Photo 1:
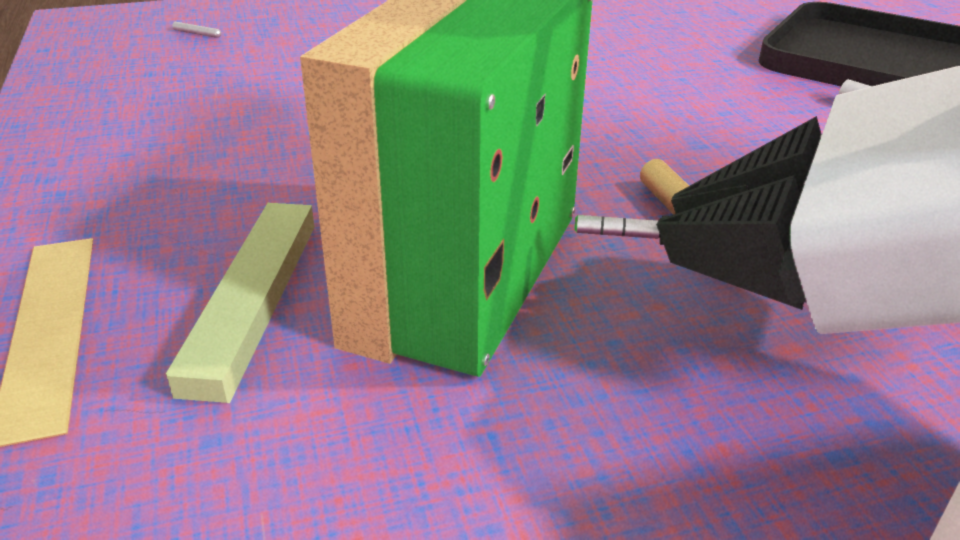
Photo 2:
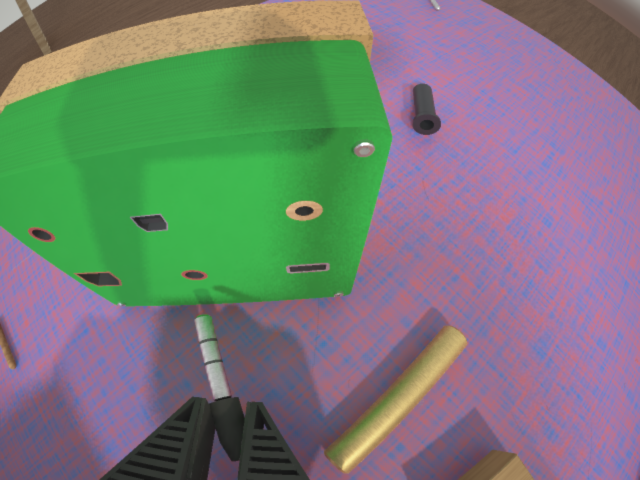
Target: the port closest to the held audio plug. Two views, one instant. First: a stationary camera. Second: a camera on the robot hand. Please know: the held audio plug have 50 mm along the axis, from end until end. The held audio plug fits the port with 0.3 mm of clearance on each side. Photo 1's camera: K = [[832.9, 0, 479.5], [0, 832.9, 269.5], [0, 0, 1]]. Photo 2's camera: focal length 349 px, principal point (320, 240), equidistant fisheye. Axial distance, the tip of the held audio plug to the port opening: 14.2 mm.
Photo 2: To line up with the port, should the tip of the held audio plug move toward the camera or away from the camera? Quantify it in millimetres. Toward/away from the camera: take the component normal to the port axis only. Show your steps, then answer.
Photo 2: tip at (202, 316), port at (194, 275)
Photo 1: tip at (574, 223), port at (534, 209)
Let g be the gap along the axis, d the offset away from photo 2's camera, and s the offset to the right in photo 2
s ≈ 3.6 mm
In photo 2 it looks 14.2 mm out along the axis: 0.93 g + 0.36 d - 0.01 s = 14.2
In photo 1 it looks 1.9 mm across the axis (down is positive): 0.97 d - 0.23 s = 1.9
Solving: g = 14.2 mm, d = 2.8 mm
Final answer: toward, 2.8 mm

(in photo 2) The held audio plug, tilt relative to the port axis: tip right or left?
left

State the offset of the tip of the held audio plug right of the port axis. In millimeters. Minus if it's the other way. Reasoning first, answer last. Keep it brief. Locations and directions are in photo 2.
Tip at (202, 316), port at (194, 275)
Gap along the axis ≈ 14.2 mm
Pushed straight in, it lands at (204, 278)
Its miss has a component of 9.7 px right
Scale that way ≈ 2.74 px/mm
Offset = 9.7 / 2.74 = 3.5 mm
Final answer: 3.5
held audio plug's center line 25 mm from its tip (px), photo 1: (646, 228)
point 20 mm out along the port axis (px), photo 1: (589, 221)
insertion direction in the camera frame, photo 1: [-0.93, -0.22, 0.29]
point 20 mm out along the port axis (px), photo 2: (192, 330)
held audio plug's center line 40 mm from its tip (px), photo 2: (232, 429)
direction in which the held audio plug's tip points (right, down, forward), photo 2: [-0.32, -0.85, 0.43]
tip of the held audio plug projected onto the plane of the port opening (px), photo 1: (536, 215)
